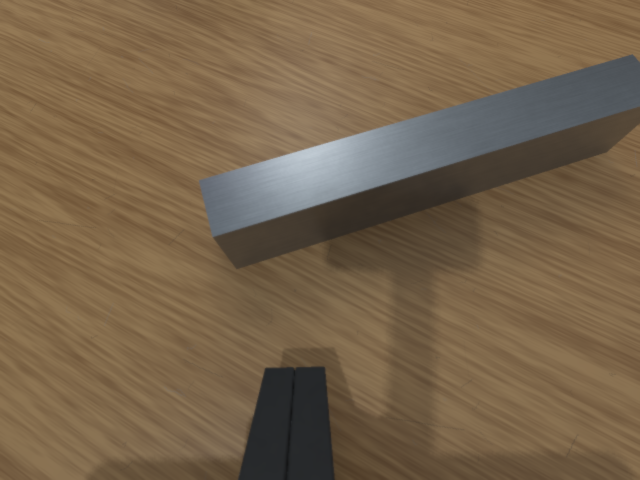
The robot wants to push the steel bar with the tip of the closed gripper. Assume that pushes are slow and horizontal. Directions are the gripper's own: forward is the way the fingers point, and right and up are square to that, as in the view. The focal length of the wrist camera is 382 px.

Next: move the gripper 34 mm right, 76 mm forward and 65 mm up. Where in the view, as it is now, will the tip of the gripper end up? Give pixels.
(384, 108)

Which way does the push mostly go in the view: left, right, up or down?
up

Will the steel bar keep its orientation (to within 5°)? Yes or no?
No
